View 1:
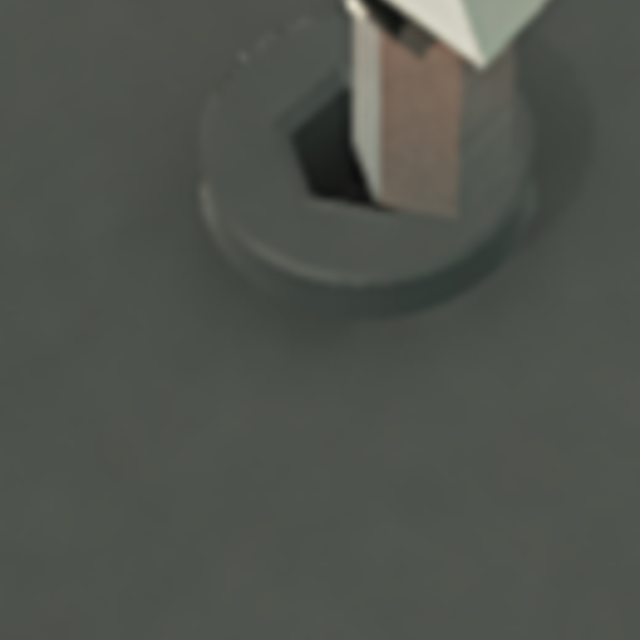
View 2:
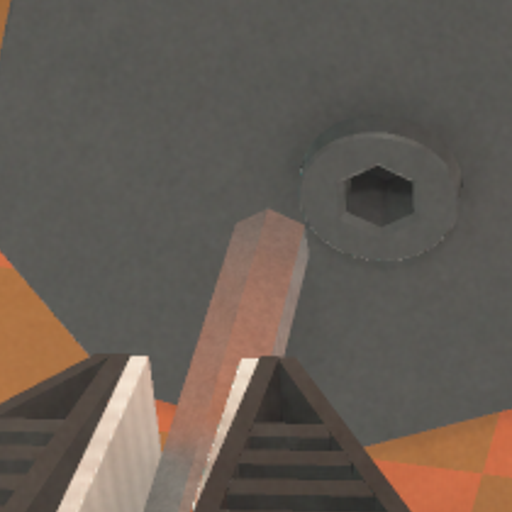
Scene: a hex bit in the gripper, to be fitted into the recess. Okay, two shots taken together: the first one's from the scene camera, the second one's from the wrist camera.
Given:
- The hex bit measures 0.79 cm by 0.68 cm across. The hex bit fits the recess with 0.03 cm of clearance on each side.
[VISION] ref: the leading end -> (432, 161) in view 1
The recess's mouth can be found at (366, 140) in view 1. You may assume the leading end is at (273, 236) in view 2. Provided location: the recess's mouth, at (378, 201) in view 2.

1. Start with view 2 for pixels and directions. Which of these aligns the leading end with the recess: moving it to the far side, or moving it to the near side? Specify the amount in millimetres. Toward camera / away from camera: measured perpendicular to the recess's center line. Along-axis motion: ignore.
Far side, 2.4 mm
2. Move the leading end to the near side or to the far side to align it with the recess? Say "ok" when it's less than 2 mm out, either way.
Far side
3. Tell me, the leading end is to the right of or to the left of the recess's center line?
Left
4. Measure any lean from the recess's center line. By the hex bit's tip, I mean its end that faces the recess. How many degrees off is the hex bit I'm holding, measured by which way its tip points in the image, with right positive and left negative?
2°
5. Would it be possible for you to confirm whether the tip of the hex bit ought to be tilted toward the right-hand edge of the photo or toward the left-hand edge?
It ought to be tilted toward the left-hand edge.
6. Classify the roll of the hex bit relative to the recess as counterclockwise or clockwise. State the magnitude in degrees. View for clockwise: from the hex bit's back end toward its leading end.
Counterclockwise, 1°
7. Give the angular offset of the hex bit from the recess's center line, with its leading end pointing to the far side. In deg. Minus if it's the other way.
-1
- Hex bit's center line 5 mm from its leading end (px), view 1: (433, 102)
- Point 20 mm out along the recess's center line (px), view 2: (362, 328)
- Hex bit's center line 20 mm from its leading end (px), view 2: (231, 383)
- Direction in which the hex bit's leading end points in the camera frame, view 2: [0.06, -0.65, 0.75]
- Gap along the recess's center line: 11.5 mm
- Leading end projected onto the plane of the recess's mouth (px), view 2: (289, 167)
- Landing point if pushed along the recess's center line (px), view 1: (439, 291)
